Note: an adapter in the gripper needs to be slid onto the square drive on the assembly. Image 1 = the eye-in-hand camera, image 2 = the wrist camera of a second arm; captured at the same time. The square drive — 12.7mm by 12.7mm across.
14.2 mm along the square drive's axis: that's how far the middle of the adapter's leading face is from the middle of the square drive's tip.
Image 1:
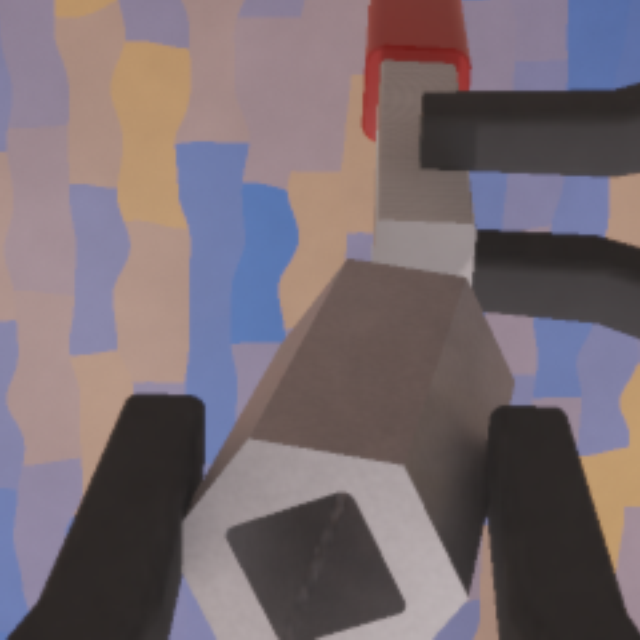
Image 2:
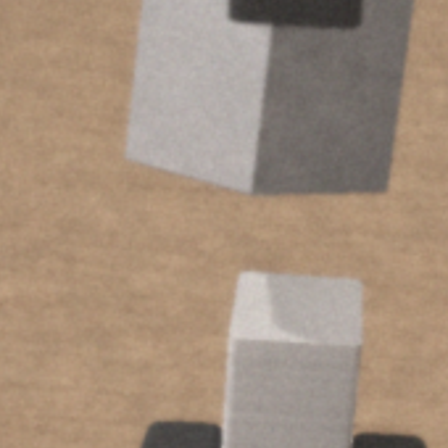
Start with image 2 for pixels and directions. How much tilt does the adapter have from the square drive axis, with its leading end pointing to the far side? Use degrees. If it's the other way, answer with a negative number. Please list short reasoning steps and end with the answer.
If it were straight, the adapter would be seen about 65° from end-on
It's seen about 77° from end-on
Its tail end leans 77 - 65 = 12° to the far side, so its leading end points to the near side
Final answer: -12

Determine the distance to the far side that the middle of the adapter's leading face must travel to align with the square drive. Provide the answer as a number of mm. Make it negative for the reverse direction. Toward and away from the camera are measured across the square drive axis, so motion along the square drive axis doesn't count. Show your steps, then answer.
Image 2: leading end at x=262, y=160, square drive at x=298, y=307
Image 1: leading end at x=398, y=360, square drive at x=423, y=267
Let g be the gap along the axis, d the offset away from image 2's camera, and s the offset to the right in image 2
s ≈ -4.6 mm
In image 2 it looks 13.7 mm out along the axis: 0.86 g + 0.51 d + 0.01 s = 13.7
In image 1 it looks -3.4 mm across the axis (right is positive): -1.0 d + 0.08 s = -3.4
Solving: g = 14.2 mm, d = 3.0 mm
Final answer: -3.0

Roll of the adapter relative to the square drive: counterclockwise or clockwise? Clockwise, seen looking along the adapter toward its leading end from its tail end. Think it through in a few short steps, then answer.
Across its leading end, its midline runs from x=133, y=161 to x=377, y=160
Matched to the square drive, that would run from x=126, y=144 to x=396, y=177
So it's rolled about 29° counterclockwise
Final answer: counterclockwise

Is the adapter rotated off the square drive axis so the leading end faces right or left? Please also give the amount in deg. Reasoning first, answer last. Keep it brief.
Leading end at x=262, y=160
10 mm back along its center line: x=275, y=59
If it were straight, that would be at x=269, y=64
The difference has a component of 5.4 px right
At about 10.55 px/mm, that's 5.4 / 10.55 = 0.5 mm
Its tail end leans asin(0.5 / 10) = 3° that way, so its leading end points left
Final answer: left, 3°

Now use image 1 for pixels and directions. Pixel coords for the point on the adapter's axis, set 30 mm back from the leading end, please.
x=337, y=514

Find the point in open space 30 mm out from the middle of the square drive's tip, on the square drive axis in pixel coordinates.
x=428, y=405

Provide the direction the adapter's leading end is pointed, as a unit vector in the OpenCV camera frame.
[0.14, -0.23, 0.96]

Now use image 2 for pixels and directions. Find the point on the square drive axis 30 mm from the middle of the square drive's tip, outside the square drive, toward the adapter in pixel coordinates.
x=322, y=20

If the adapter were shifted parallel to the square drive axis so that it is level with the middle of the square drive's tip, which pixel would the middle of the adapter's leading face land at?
x=253, y=289

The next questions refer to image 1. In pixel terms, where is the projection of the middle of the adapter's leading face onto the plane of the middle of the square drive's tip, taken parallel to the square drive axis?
x=397, y=299

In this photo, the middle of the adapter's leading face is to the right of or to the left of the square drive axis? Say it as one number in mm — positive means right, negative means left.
-3.3

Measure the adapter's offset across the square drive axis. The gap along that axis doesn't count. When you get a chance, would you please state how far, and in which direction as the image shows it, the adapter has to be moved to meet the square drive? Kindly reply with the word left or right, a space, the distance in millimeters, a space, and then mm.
right 3.3 mm
